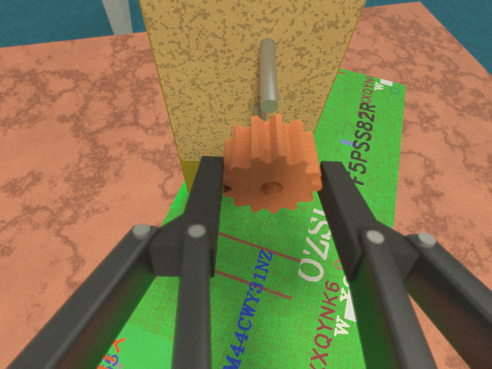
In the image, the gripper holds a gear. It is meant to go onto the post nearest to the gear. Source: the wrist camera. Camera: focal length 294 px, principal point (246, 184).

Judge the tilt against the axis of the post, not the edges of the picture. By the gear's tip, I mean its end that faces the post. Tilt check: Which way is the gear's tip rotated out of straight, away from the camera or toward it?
The tip is rotated 6° away from the camera.
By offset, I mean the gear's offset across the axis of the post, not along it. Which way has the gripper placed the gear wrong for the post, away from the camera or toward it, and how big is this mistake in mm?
Toward the camera, 1.7 mm.
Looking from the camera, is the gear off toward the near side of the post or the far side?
Near side
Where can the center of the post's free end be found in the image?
(269, 106)
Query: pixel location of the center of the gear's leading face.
(269, 148)
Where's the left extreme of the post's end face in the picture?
(260, 107)
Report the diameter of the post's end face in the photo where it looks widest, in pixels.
18 px
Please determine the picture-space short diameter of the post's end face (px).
13 px
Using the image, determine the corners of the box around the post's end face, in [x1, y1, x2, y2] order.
[260, 99, 278, 113]
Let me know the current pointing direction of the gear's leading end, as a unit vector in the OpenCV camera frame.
[0.00, -0.81, 0.58]
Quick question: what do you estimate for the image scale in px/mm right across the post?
2.0
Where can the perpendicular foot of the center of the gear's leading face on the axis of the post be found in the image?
(271, 150)
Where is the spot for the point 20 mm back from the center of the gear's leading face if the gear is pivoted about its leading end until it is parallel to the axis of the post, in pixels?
(270, 187)
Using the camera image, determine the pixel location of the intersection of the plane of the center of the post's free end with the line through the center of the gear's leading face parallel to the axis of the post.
(267, 104)
